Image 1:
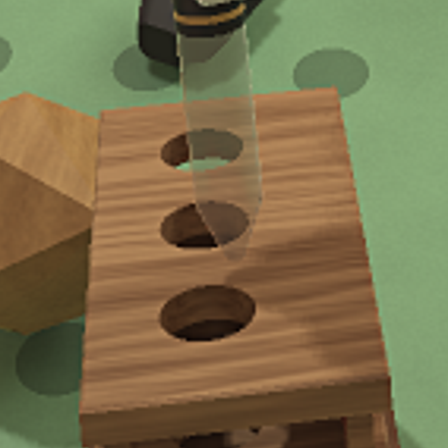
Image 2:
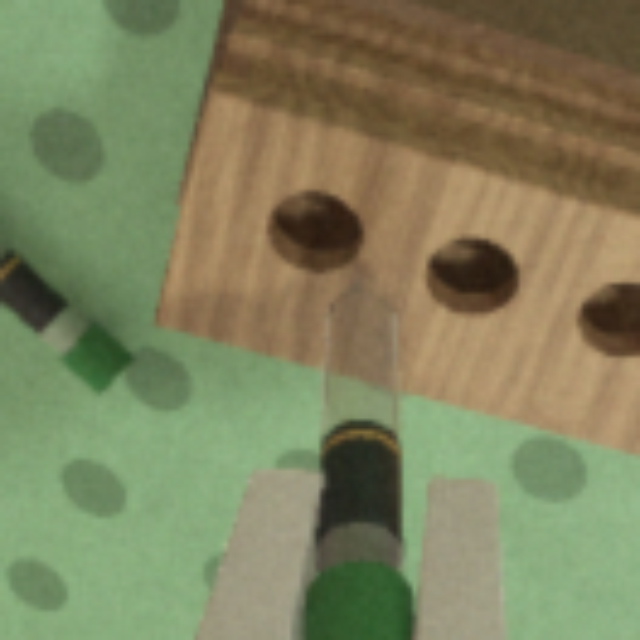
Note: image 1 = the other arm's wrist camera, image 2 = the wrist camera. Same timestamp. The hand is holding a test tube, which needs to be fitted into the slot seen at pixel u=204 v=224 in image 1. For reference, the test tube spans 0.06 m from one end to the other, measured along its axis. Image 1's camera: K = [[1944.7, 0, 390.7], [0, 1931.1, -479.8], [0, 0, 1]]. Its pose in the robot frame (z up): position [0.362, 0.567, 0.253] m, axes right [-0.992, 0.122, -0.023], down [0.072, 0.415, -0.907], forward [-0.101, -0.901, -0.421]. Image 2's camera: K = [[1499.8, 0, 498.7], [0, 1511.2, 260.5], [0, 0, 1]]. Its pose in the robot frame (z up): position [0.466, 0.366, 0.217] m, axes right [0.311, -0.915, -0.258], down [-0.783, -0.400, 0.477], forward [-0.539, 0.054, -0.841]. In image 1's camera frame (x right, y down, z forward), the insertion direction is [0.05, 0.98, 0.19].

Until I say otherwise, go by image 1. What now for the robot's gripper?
Swing the test tube's back end 5 degrees to the near side, pivoting on its leading end. Move the test tube 3.5 mm left and 12.5 mm to the far side. Then push it straight in.
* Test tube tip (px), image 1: [235, 257]
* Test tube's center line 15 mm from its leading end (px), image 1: [222, 139]
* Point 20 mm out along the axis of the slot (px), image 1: [193, 80]
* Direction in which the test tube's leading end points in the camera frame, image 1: [0.09, 0.99, 0.10]
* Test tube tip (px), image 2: [361, 285]
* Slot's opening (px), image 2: [472, 277]
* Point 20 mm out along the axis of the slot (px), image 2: [464, 382]
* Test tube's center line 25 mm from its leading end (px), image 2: [360, 422]
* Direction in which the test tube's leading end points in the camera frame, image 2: [-0.07, -0.56, 0.83]
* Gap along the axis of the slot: 2.5 mm
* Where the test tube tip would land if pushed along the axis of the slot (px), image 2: [363, 272]
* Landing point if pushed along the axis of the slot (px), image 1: [236, 276]
